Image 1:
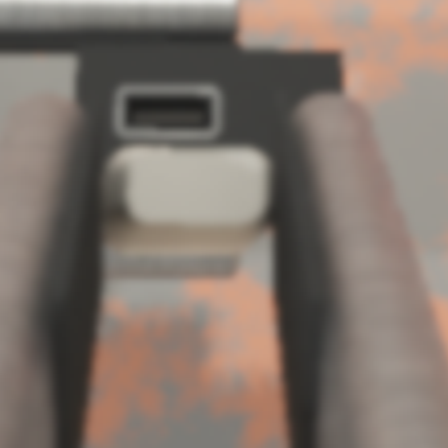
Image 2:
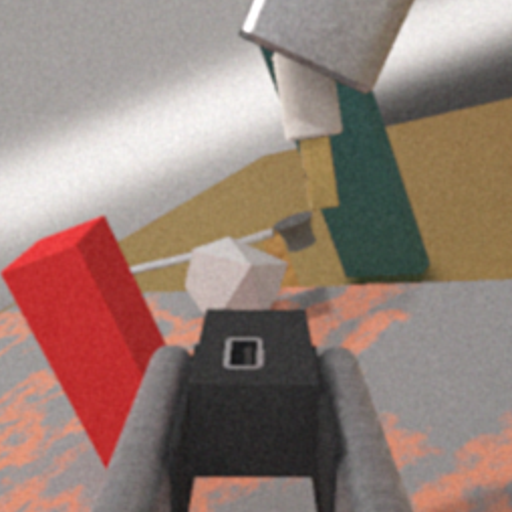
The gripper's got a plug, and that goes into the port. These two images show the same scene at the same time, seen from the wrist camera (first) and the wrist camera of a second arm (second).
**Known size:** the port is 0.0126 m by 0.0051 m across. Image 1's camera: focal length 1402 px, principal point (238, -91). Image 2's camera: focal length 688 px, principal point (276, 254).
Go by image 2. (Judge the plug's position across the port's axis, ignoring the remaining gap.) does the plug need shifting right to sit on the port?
no

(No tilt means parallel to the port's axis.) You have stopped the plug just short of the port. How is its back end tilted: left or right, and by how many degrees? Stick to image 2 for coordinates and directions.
Left, 10°

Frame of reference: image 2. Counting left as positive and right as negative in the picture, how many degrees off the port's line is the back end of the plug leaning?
10°

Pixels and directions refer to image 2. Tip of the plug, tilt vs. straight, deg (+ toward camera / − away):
4°

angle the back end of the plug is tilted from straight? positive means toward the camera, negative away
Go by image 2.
-4°
